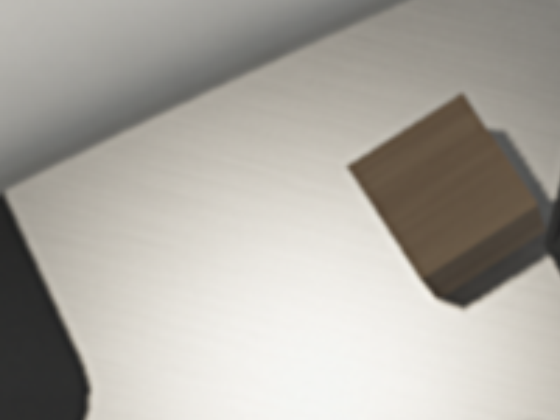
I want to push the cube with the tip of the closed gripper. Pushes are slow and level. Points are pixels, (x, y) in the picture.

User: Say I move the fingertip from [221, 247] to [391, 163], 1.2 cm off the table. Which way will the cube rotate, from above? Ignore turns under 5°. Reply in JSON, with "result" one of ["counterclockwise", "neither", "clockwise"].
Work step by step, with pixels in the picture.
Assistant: In the picture, it goes mostly right.
The center of mass is at [449, 199].
The push's line passes above the center of mass.
Pushing right, above the center of mass, turns it clockwise.
Answer: {"result": "clockwise"}
